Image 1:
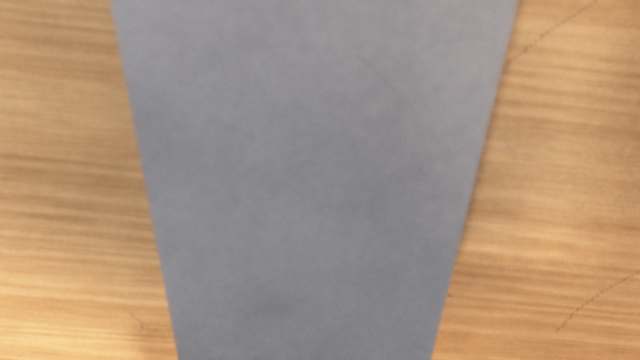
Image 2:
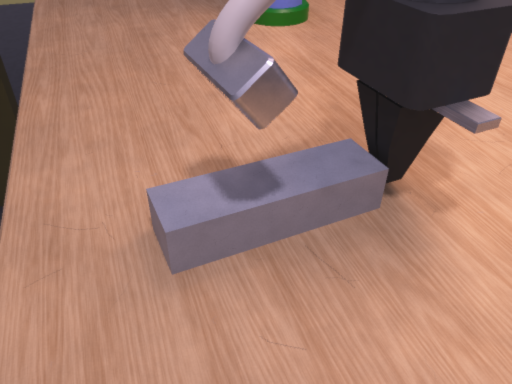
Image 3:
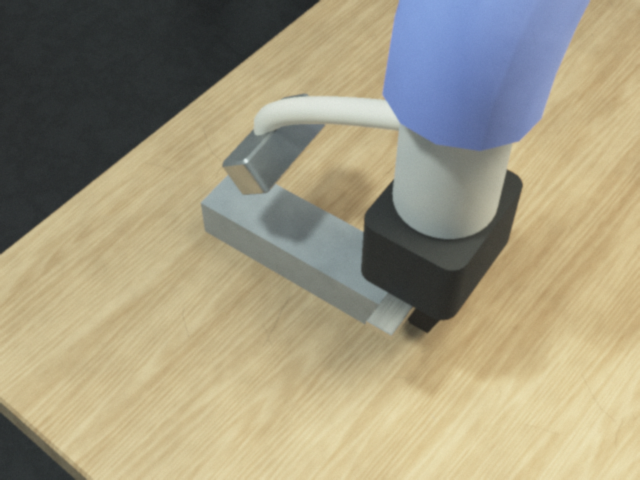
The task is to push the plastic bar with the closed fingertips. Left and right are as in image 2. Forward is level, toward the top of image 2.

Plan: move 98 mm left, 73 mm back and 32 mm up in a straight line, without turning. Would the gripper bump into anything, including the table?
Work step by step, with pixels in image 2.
Path of the gripper's tip: (386, 176) to (231, 209)
Height above the table: 6 mm to 37 mm
After 7 mm, a finger hits the plastic bar at (369, 153).
Answer: Yes.
